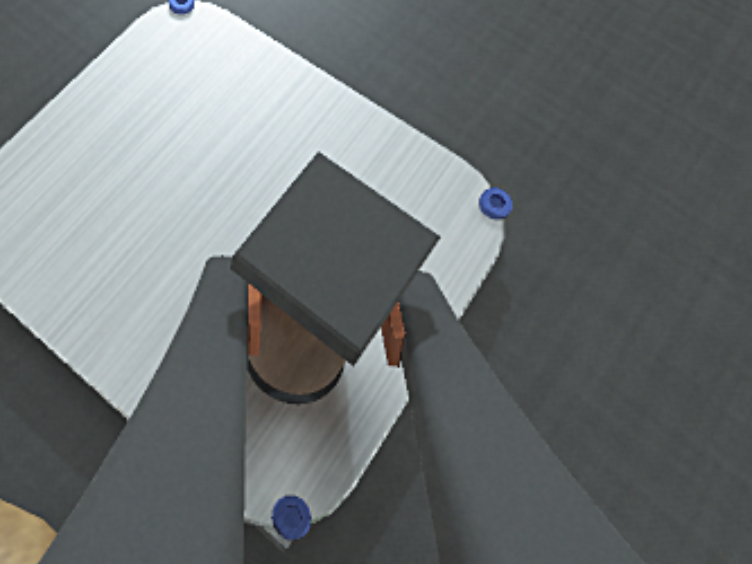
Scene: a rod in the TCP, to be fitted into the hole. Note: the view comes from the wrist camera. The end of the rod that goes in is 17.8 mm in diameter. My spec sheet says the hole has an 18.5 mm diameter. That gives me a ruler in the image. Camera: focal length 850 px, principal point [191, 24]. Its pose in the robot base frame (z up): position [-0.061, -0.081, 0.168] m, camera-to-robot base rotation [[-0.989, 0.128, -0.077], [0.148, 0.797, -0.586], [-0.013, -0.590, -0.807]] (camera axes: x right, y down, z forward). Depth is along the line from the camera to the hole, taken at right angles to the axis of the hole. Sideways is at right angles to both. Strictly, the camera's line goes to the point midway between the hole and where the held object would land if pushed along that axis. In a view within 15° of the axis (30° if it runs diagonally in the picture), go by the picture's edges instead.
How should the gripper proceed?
Swing the rod's tail end 2 deg left, pivoting on its tip. Shift the rod 0.1 cm to the near side. Then guide it straight in.
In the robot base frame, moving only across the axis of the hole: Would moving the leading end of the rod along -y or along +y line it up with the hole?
+y
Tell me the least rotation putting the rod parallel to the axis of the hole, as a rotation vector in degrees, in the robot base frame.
[1, 2, 0]
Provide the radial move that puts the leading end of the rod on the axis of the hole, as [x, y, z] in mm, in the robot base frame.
[0.2, 0.9, 0.0]
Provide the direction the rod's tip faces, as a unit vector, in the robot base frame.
[0.04, -0.01, -1.00]
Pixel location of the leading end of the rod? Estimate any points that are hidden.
[294, 343]
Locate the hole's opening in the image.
[293, 349]
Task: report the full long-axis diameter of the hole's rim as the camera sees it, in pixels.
109 px
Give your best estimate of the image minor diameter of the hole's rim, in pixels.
100 px
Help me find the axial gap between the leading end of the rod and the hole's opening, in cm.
0.0 cm
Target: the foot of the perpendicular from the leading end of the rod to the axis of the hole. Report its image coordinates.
[294, 348]
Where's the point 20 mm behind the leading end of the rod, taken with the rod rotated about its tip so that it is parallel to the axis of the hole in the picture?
[304, 307]
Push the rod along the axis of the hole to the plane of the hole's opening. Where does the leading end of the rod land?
[294, 344]
